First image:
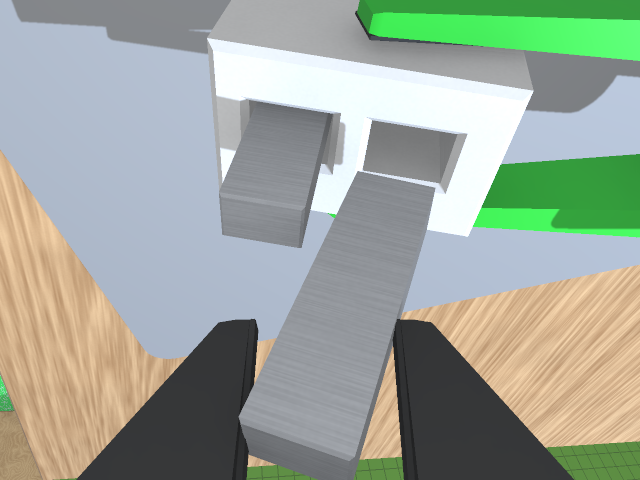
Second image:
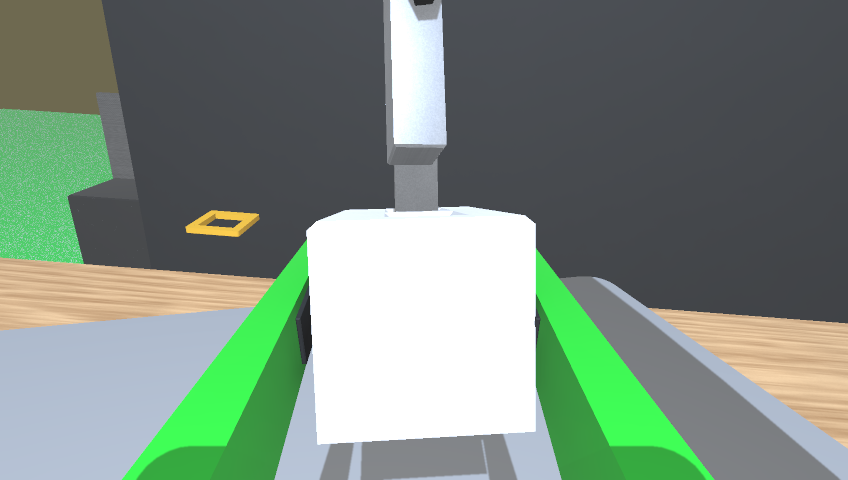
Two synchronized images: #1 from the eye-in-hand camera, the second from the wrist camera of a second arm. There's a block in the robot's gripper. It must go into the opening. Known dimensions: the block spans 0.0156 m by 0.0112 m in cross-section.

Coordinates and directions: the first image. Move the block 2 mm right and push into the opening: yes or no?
No. Swing the block's tail end 10.7° right and 2.1° away from the camera, pivoting on its tip. Twist it 5.4° clockwise, as seen from its tail end. Then make that move, and slide it straight in.
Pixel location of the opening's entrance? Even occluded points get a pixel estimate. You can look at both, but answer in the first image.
[407, 157]
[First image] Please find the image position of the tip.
[393, 199]
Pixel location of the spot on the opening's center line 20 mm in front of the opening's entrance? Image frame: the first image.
[404, 221]
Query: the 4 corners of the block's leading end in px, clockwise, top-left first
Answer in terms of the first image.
[360, 172], [432, 187], [425, 225], [358, 209]
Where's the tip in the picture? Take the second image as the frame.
[415, 156]
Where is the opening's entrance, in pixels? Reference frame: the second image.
[422, 213]
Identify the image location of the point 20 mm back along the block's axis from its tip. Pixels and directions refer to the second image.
[412, 71]
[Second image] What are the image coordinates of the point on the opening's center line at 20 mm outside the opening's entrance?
[420, 122]
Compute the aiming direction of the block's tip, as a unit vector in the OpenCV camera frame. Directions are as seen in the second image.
[0.03, 1.00, -0.08]
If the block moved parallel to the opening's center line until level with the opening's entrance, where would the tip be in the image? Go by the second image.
[416, 213]
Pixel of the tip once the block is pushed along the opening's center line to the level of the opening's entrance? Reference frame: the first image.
[396, 160]
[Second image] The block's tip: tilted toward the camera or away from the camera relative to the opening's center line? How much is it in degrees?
toward, 10.9°
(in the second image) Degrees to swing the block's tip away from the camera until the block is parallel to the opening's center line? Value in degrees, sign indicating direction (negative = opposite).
+10.9
